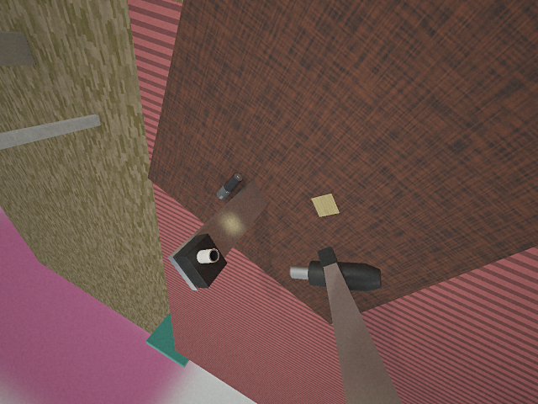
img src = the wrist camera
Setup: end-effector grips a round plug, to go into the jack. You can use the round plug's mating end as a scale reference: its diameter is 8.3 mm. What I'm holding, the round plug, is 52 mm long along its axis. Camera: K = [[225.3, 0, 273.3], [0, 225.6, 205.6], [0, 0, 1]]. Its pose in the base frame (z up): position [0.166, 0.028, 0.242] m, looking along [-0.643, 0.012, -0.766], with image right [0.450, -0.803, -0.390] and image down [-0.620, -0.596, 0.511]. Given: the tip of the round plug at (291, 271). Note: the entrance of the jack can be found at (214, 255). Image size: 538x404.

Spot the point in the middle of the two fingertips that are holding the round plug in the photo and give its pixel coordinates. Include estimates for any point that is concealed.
(332, 268)

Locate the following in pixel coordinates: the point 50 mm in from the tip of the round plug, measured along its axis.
(376, 278)

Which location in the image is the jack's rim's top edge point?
(214, 250)

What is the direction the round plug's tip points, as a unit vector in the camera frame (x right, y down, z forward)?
[-0.87, 0.06, 0.48]

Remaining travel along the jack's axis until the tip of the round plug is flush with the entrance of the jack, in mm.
73.8 mm

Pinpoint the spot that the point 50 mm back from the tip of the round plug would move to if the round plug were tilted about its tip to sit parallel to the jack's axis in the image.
(374, 268)

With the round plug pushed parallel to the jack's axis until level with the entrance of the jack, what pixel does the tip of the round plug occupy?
(213, 273)

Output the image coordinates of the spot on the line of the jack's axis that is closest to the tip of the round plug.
(290, 248)

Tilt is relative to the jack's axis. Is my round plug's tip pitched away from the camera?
No.

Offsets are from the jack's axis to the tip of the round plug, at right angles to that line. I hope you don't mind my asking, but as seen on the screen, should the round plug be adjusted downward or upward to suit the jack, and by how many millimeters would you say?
Upward, 14.6 mm

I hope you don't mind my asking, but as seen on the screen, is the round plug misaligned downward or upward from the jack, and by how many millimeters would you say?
Downward, 14.6 mm

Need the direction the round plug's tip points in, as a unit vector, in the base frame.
[-0.74, 0.67, 0.00]

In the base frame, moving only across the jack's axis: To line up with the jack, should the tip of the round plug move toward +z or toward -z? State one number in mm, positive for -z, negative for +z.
+10.1

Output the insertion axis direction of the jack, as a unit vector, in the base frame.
[-0.83, 0.55, 0.00]

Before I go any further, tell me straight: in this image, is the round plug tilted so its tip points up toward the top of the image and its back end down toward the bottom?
Yes

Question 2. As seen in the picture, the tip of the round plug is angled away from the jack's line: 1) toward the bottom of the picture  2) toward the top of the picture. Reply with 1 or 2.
2

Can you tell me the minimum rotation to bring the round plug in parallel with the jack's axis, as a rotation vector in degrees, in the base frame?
[0, 0, 8]

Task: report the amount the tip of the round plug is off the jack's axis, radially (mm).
14.6 mm
